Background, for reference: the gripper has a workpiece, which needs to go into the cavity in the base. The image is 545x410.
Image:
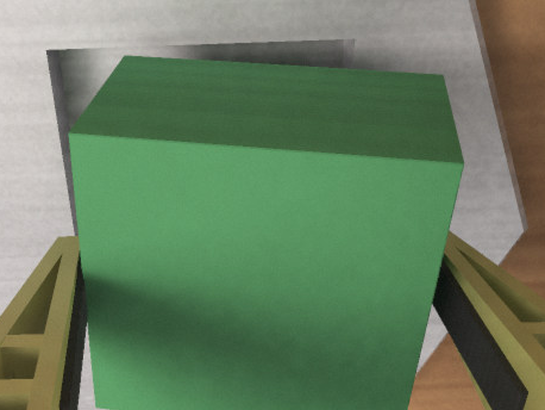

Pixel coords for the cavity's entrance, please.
(203, 180)

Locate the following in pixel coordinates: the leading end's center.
(269, 203)

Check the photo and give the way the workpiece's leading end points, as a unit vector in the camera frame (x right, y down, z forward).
[0.18, -0.58, 0.80]

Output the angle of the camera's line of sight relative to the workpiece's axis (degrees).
29.7 degrees

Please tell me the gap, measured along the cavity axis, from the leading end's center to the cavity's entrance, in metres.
0.0075 m

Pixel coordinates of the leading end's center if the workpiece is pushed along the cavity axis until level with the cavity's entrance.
(265, 175)

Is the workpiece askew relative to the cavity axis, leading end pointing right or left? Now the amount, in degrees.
Right, 9.2 degrees

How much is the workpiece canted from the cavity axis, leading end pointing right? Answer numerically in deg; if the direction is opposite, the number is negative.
9.2

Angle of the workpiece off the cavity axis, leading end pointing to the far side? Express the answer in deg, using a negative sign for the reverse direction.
2.3

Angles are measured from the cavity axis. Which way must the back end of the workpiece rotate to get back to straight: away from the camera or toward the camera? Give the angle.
Away from the camera, 2.3°

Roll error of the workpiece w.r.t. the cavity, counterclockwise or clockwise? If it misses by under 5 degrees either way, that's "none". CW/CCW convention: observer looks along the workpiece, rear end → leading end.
none

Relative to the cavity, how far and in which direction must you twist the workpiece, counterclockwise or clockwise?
Twist it 2.1° counterclockwise.

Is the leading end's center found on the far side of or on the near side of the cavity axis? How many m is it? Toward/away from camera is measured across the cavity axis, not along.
0.0000 m
